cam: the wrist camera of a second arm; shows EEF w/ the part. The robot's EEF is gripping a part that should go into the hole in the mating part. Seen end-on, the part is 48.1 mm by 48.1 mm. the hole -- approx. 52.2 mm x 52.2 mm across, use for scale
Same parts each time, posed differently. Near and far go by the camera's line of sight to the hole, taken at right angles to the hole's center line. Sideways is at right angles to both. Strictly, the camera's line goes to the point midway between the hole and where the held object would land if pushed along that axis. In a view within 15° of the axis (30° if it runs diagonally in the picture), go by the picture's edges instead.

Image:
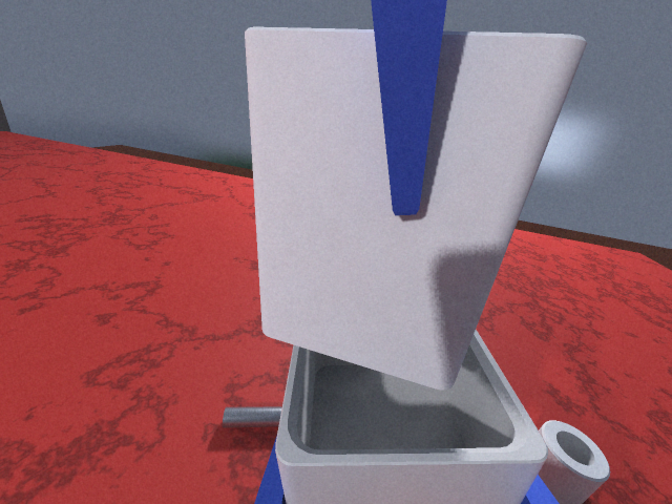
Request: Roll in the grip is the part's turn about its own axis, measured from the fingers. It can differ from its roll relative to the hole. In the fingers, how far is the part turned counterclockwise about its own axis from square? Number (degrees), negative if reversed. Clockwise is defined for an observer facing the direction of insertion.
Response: -10

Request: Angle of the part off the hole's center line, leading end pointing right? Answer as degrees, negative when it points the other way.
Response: -5

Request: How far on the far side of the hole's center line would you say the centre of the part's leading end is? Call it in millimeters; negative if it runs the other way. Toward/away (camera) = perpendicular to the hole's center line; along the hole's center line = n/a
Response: +6.2

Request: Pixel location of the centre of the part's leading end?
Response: (369, 303)

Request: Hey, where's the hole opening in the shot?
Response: (390, 352)

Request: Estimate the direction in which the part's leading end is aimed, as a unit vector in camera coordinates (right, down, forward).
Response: [-0.08, 0.88, 0.46]

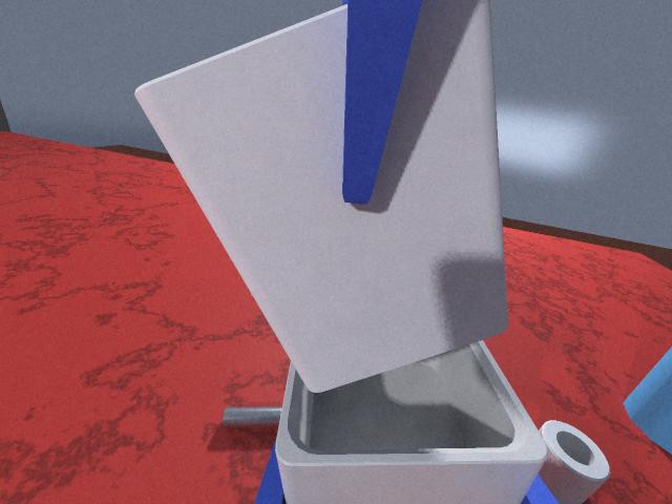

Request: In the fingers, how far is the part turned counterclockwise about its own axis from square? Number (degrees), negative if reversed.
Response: +6

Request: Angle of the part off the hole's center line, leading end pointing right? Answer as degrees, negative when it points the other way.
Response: +17

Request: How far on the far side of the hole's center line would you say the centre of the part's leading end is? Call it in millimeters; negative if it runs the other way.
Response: +4.5

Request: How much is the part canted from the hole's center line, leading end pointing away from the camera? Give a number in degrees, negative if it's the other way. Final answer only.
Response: +5

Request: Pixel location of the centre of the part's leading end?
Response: (382, 299)

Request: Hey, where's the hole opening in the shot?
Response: (390, 352)

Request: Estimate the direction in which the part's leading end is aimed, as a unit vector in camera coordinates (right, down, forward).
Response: [0.31, 0.83, 0.46]

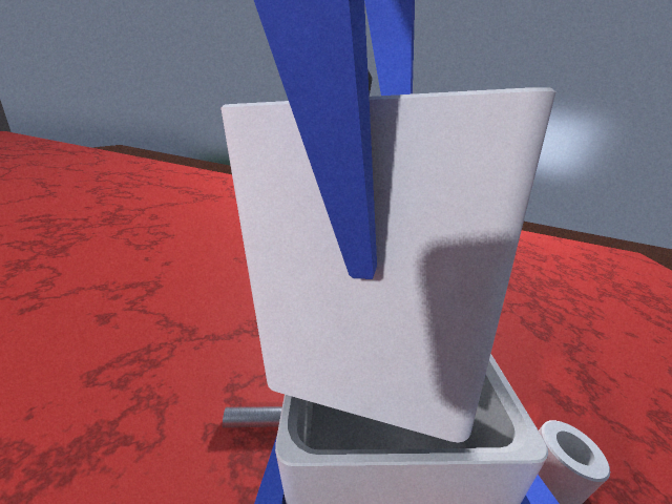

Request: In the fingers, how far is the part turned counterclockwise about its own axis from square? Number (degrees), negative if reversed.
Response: 0

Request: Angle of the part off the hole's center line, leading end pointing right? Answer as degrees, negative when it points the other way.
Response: +1

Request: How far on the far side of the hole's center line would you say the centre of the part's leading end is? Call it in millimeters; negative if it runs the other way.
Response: -1.1

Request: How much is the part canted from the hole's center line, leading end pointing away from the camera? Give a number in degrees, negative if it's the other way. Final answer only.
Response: -3

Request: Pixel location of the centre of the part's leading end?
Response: (376, 343)

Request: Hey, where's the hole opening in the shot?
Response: (390, 352)

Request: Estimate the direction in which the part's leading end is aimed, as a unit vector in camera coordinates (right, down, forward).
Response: [0.02, 0.91, 0.40]

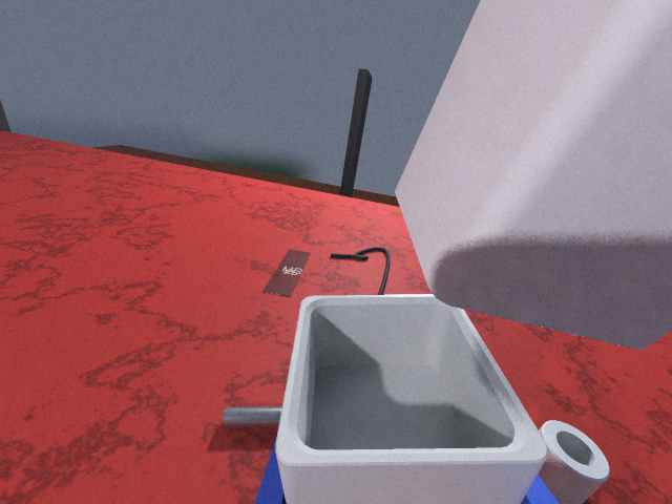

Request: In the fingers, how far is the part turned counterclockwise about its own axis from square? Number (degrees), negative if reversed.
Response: +17

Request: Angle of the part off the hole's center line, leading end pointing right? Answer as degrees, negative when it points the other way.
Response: -20

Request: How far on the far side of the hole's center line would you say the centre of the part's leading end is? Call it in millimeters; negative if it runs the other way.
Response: +10.2

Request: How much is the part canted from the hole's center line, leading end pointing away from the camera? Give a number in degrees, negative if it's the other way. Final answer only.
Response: +1

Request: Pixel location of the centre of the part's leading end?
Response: (494, 253)

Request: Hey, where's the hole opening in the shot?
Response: (390, 352)

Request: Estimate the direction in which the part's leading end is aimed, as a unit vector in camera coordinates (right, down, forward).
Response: [-0.29, 0.77, 0.57]

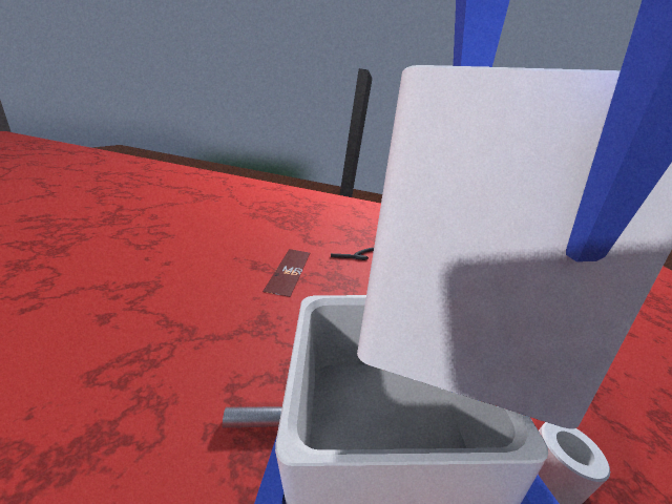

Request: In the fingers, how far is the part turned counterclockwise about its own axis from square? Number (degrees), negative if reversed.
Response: -20

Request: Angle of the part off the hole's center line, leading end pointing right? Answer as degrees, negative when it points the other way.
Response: -4

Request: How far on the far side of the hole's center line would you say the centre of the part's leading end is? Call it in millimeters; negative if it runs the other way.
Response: +7.3

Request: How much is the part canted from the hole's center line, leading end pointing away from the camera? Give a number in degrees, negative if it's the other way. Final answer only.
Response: -10

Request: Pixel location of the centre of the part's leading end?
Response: (453, 335)

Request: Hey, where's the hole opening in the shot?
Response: (390, 352)

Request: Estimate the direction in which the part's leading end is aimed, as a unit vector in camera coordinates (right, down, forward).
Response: [-0.11, 0.94, 0.33]

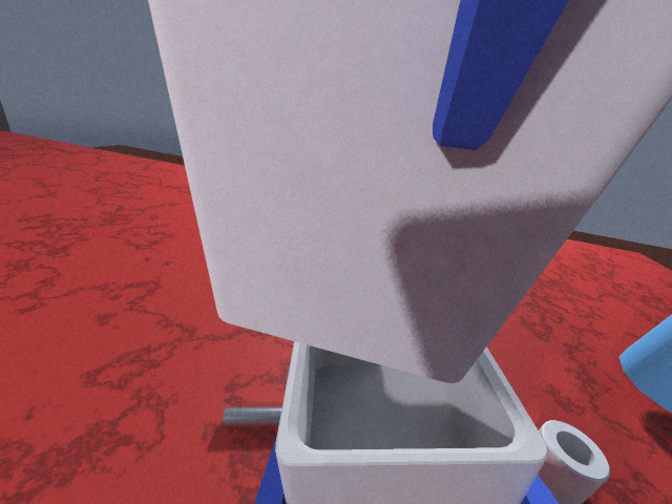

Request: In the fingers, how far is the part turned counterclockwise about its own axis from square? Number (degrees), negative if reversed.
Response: -13

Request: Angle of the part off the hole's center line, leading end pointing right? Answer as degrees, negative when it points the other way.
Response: -9

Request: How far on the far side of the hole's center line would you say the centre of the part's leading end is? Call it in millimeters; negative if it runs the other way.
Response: -3.9

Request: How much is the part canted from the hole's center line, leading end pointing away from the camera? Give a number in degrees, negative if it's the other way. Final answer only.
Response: +10

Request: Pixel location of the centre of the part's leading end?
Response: (355, 269)

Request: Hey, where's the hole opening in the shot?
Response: (390, 352)

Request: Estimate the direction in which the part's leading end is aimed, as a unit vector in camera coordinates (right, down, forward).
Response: [-0.12, 0.78, 0.62]

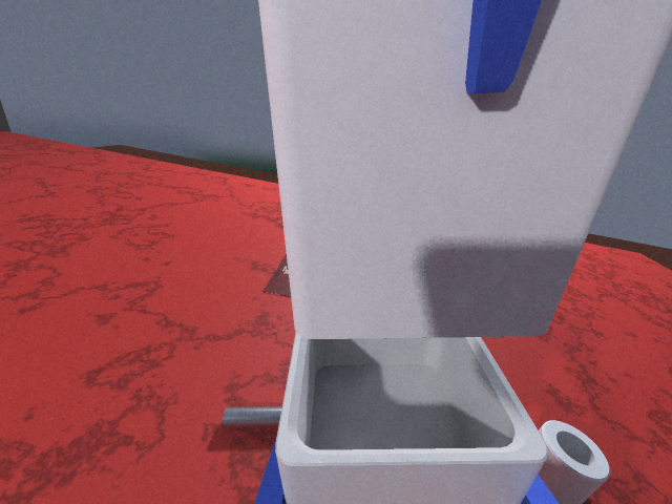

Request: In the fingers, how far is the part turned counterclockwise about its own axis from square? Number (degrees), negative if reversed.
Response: 0

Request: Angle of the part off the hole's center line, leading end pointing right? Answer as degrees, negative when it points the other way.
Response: 0

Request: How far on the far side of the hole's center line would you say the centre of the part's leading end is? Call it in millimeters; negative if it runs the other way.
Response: 0.0

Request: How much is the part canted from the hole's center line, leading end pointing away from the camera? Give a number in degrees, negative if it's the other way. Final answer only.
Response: 0

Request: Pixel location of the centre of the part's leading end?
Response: (398, 271)

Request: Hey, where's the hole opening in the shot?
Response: (390, 352)

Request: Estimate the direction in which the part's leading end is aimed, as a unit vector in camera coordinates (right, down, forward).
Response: [0.01, 0.89, 0.46]

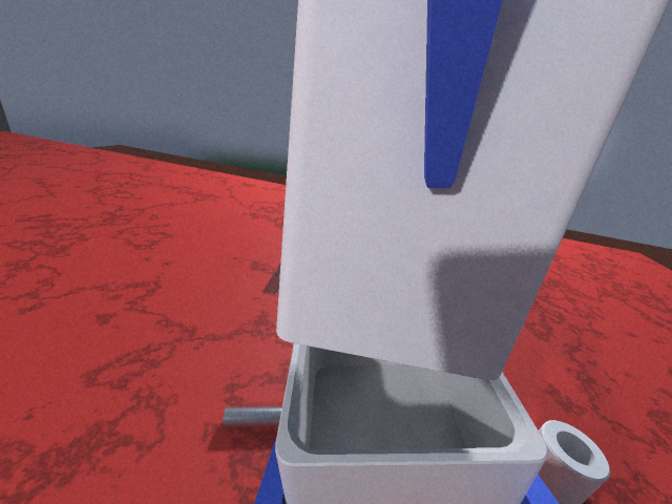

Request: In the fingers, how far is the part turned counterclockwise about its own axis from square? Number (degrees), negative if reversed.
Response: +2

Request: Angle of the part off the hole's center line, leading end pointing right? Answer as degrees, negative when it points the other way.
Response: -7

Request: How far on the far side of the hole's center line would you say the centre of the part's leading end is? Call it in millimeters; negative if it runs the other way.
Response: +1.5

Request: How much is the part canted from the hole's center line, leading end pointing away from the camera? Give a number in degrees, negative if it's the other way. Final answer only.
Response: -7

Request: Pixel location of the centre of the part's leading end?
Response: (382, 301)

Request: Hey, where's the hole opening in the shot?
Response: (390, 352)

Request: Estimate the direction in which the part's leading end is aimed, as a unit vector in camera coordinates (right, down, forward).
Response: [-0.14, 0.92, 0.37]
